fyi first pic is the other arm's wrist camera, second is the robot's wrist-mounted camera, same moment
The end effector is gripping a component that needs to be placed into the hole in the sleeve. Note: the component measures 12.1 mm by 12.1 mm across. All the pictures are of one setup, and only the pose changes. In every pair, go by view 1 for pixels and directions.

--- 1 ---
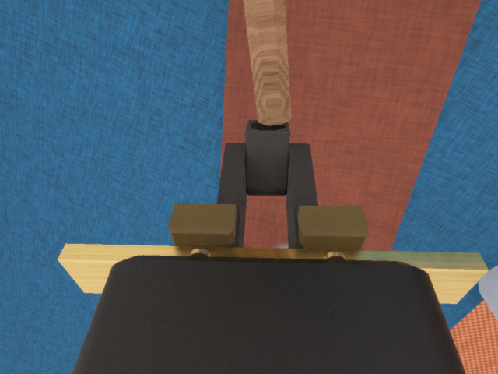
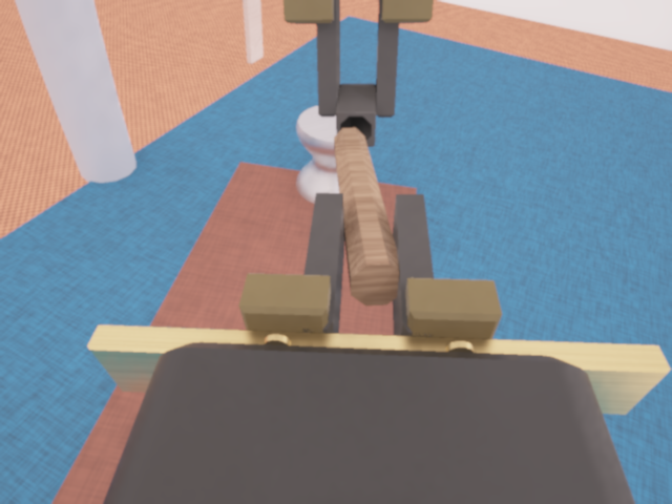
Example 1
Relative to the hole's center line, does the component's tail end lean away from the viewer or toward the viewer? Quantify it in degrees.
11° toward
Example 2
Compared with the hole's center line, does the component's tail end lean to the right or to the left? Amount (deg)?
6° left
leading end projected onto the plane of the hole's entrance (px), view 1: (274, 122)
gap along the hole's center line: 2 mm

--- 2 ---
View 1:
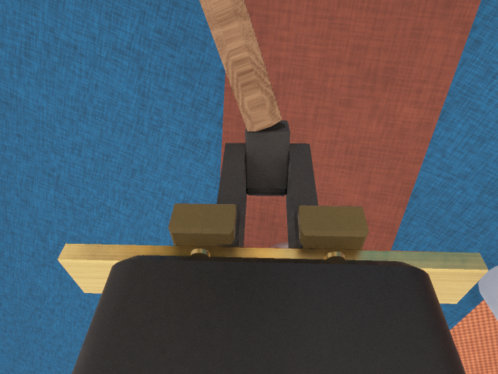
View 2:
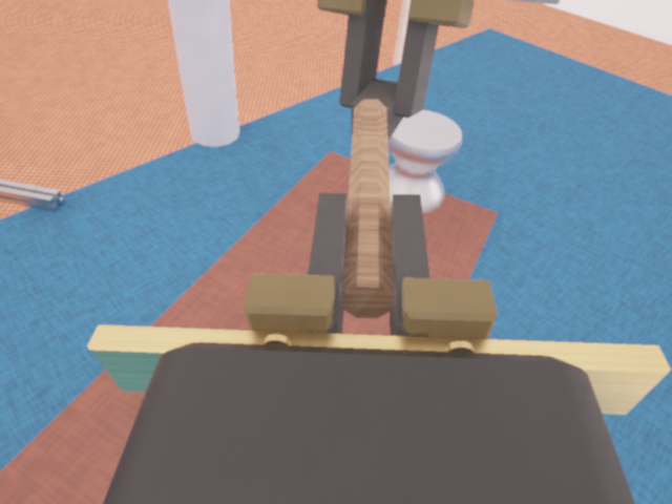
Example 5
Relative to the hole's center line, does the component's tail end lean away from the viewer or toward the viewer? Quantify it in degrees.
1° away
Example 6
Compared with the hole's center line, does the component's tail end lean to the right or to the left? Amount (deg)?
19° left
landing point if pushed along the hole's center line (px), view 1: (264, 130)
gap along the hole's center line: 2 mm

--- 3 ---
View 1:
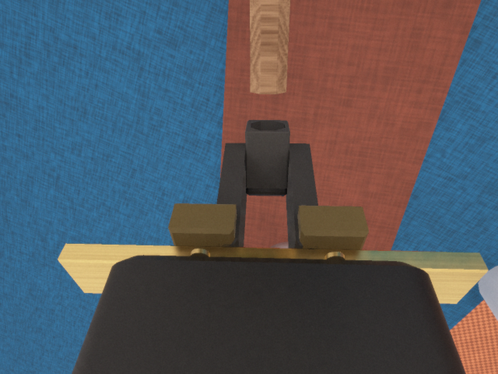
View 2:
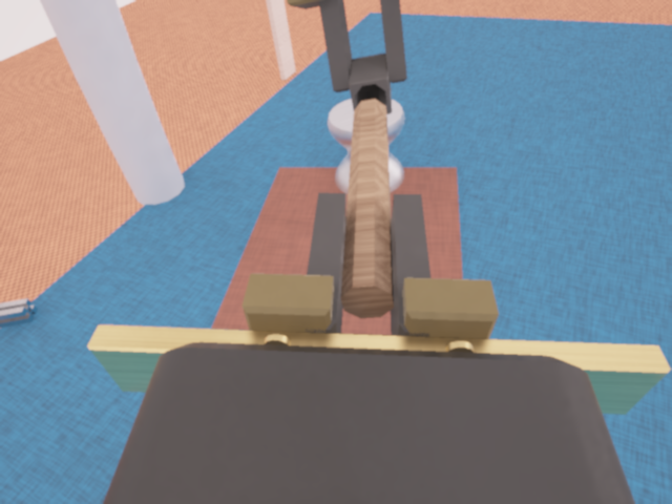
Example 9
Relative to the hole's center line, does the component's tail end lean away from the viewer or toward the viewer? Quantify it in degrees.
0°
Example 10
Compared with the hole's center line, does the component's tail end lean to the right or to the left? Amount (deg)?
0°
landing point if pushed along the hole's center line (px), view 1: (267, 125)
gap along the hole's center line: 12 mm

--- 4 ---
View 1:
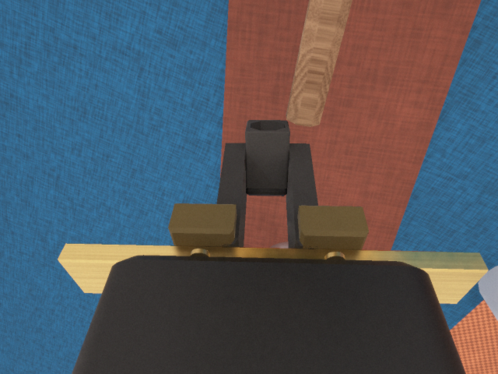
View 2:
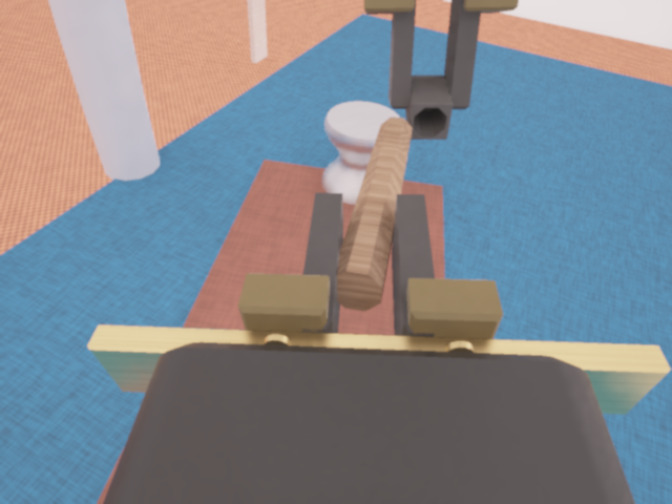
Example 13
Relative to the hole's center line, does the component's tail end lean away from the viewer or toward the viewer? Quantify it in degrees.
6° toward
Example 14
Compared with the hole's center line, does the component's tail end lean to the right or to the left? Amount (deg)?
9° right
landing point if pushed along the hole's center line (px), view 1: (302, 122)
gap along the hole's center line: 1 mm

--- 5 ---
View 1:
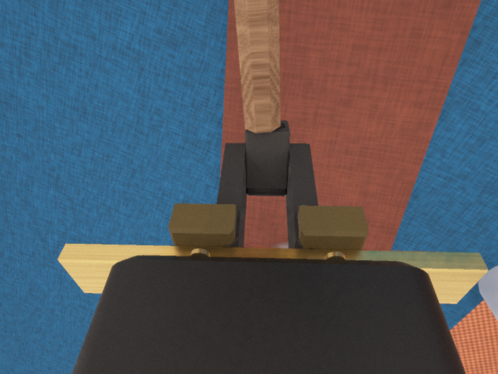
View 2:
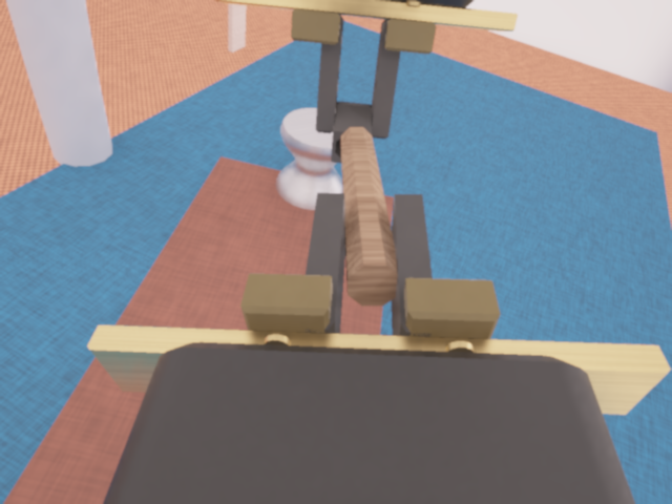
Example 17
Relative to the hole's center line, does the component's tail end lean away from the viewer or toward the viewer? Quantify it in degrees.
11° toward
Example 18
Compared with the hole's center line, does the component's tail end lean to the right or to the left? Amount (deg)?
3° left
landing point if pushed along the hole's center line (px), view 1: (262, 128)
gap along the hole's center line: 2 mm
